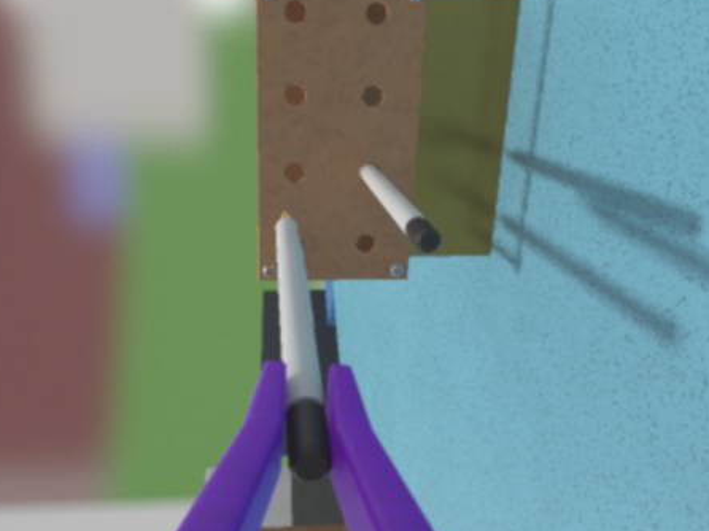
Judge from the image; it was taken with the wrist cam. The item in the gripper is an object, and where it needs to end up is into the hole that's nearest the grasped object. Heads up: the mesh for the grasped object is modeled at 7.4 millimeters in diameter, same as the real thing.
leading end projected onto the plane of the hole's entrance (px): x=283, y=191
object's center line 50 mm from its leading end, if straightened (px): x=288, y=257
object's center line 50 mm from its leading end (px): x=290, y=265

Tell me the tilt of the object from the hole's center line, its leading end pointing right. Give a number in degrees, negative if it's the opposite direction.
-0.8

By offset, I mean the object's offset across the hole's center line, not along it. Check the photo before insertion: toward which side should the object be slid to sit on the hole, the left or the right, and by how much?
The right, 5.0 mm
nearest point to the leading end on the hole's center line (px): x=297, y=191
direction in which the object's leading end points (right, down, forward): [-0.07, -0.33, 0.94]
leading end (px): x=284, y=212
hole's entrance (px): x=294, y=173

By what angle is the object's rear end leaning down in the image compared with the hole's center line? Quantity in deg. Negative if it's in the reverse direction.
3.2

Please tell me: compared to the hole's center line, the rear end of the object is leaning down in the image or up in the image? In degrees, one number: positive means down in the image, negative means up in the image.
3.2

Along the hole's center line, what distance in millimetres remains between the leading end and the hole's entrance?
Unclear when looking along the axis: roughly 15 to 40 mm. A look from the side would help.

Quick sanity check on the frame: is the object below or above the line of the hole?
Below

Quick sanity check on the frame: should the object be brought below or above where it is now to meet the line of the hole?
Above
